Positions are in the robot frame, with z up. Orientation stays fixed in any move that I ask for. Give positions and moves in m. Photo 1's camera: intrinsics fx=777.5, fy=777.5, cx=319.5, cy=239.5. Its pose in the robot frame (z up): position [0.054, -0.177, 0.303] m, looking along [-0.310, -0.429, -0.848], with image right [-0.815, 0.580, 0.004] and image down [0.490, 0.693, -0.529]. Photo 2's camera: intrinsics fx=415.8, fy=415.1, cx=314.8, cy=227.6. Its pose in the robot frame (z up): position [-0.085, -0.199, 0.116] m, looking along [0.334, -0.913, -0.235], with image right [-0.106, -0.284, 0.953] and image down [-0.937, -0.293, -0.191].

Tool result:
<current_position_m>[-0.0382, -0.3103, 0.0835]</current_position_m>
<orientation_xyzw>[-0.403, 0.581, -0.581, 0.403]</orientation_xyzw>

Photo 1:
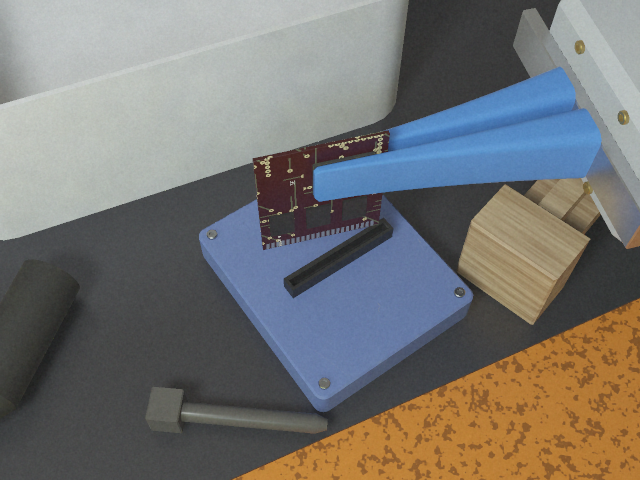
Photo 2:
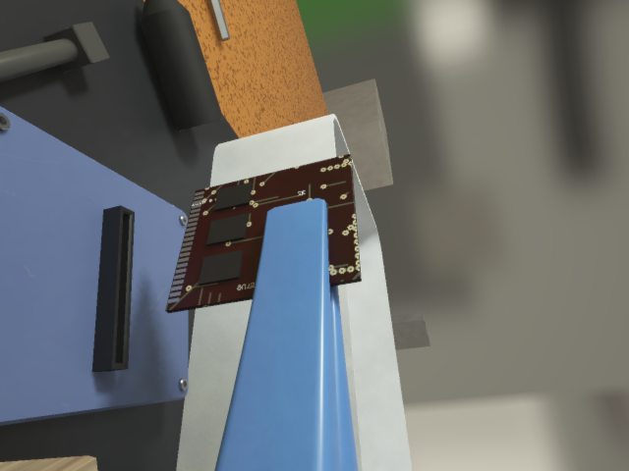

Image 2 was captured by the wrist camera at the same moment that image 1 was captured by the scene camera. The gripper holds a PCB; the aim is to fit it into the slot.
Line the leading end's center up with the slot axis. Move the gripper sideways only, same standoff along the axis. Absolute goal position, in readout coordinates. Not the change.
[-0.0473, -0.3096, 0.0835]
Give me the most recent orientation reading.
[-0.403, 0.581, -0.581, 0.403]
